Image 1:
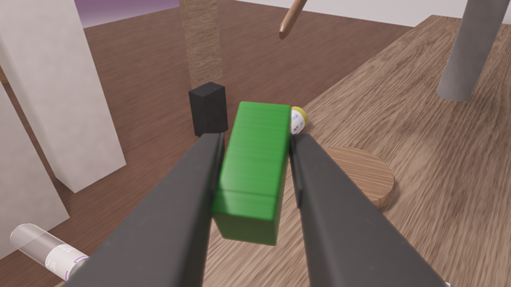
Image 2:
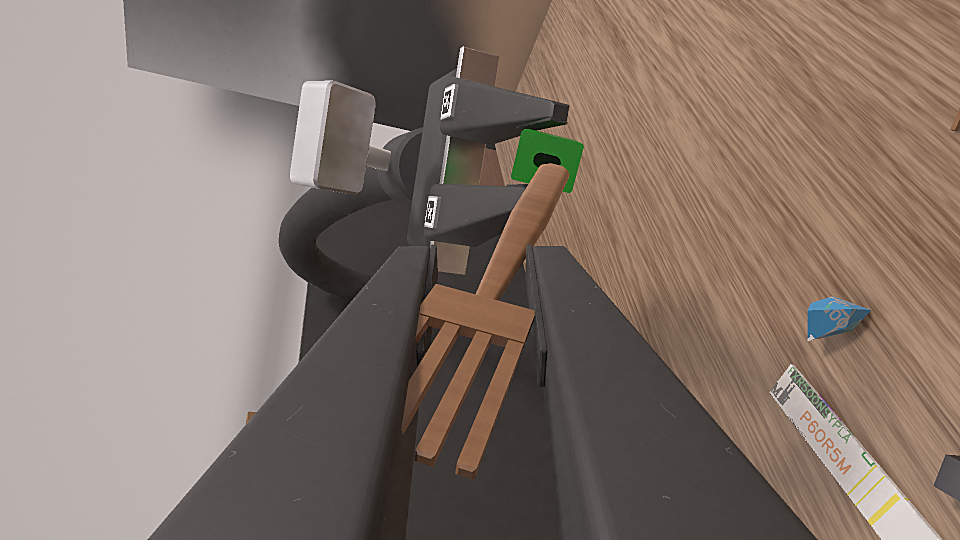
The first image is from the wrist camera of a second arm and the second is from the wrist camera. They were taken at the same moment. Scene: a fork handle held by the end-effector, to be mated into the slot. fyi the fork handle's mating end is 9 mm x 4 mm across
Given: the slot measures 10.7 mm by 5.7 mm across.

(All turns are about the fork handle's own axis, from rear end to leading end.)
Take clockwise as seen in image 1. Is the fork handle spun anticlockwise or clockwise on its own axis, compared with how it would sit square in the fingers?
anticlockwise
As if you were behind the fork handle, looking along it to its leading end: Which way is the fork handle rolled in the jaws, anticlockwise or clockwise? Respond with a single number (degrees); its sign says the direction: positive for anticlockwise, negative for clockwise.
-8
